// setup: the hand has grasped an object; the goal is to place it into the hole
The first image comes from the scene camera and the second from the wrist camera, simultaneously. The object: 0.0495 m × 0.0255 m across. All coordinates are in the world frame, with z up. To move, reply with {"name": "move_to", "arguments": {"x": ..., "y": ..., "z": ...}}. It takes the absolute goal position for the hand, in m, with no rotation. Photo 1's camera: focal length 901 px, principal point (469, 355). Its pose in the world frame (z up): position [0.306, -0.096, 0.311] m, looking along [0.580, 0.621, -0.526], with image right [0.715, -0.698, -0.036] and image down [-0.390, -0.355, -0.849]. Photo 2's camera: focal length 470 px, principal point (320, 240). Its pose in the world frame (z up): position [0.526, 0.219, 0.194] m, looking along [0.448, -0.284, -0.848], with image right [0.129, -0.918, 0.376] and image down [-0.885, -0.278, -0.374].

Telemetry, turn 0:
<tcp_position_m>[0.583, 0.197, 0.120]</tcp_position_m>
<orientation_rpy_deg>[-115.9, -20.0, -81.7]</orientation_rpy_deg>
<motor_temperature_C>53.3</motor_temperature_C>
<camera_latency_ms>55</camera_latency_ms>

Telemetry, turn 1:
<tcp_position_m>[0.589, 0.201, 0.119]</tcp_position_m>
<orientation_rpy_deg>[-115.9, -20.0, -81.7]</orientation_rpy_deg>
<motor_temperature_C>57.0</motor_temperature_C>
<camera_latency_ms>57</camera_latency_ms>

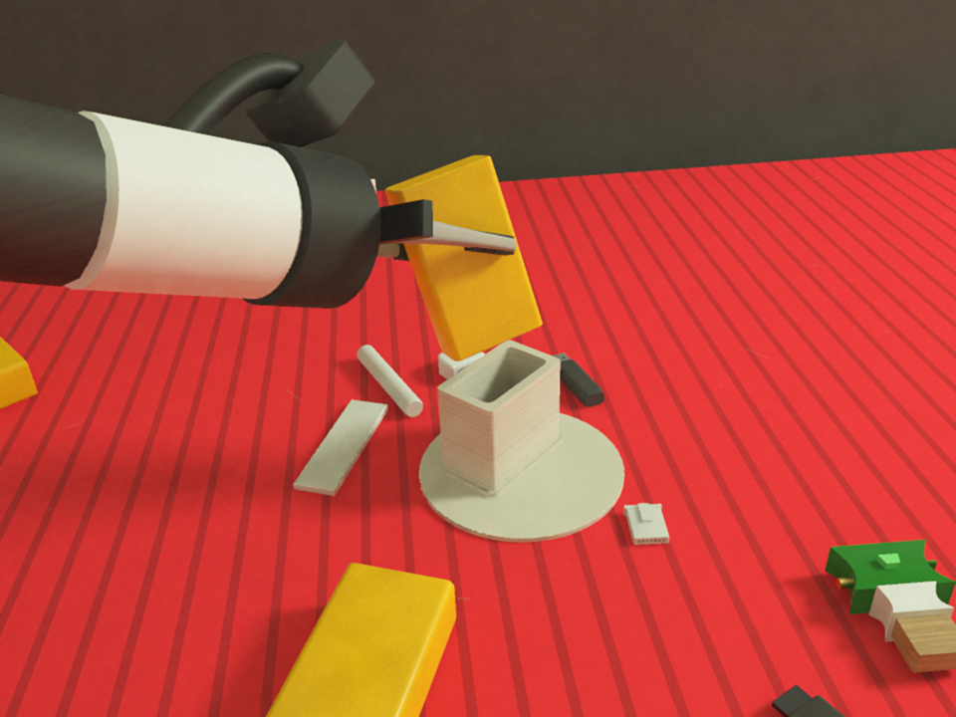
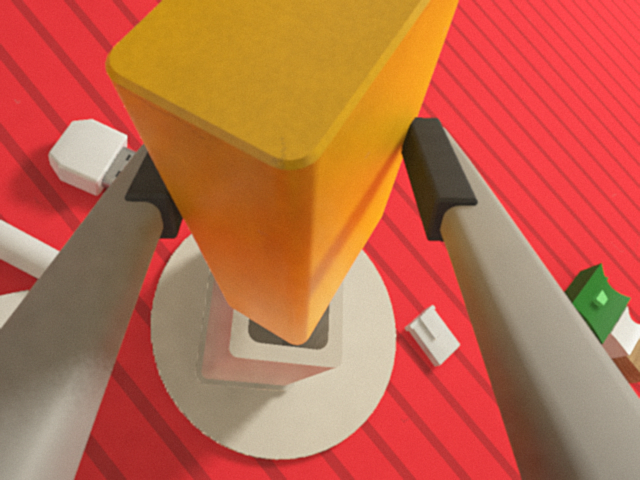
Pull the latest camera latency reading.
57 ms

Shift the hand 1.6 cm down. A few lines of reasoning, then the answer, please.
Now at [0.589, 0.201, 0.119]
Move by [0.000, 0.000, -0.016]
x: 0.589 + 0.000 = 0.589
y: 0.201 + 0.000 = 0.201
z: 0.119 - 0.016 = 0.103
Final answer: {"name": "move_to", "arguments": {"x": 0.589, "y": 0.201, "z": 0.103}}
